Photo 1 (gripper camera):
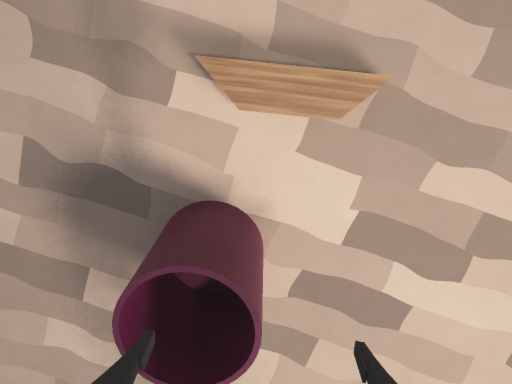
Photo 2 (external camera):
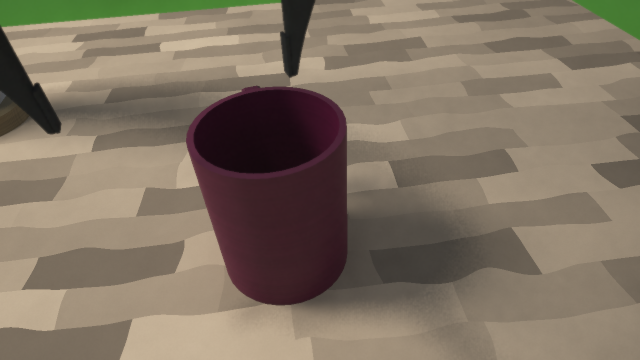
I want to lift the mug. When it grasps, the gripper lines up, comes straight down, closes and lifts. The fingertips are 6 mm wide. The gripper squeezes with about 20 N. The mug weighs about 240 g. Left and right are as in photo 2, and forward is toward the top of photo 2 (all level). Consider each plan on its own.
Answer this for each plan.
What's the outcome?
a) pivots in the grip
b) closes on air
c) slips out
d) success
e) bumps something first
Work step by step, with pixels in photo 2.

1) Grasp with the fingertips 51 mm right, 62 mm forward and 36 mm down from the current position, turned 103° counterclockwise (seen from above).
Open fingertips: [285, 67] and [376, 128]
Their height above the table: 104 mm
Way in: clear.
Between the pads: nothing. They close 5 mm short of it.
Answer: b

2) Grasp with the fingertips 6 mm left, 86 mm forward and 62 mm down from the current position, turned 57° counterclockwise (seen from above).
Open fingertips: [209, 155] and [253, 83]
Their height above the table: 78 mm
Way in: a finger hits the mug at [194, 123].
Answer: e

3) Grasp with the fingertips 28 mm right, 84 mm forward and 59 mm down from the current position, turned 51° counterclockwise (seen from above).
Open fingertips: [263, 151] and [308, 79]
Their height above the table: 80 mm
Way in: clear.
The fingers overlap it by 19 mm from their tips.
Width at the pads: 4 mm
Once gripped, the pads press on it head-on.
Weight: about 240 g
Center of mass: [277, 198], 32 mm horizontally from the middle of where it's gripped
The pads can hold that.
Answer: d

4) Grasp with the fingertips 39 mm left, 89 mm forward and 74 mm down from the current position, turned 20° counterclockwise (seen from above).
Open fingertips: [127, 158] and [239, 105]
Their height above the table: 66 mm
Way in: clear.
Between the pads: nothing. They close 10 mm to the side of it.
Answer: b

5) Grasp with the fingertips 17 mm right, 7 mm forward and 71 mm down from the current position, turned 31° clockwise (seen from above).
Open fingertips: [181, 212] and [341, 224]
Their height above the table: 69 mm
Way in: clear.
The fingers overlap it by 30 mm from their tips.
They meet a corner or a slope.
That's too steep for friction to hold.
Answer: c

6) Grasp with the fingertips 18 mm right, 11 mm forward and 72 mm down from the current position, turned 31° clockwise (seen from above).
Open fingertips: [186, 208] and [344, 219]
Their height above the table: 68 mm
Way in: clear.
The fingers overlap it by 31 mm from their tips.
They meet a corner or a slope.
That's too steep for friction to hold.
Answer: c
